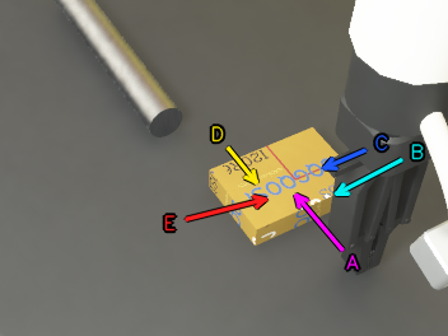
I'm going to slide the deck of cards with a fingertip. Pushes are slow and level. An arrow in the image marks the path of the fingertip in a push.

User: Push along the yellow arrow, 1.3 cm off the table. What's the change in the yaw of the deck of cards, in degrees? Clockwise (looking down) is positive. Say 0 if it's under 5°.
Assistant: -17
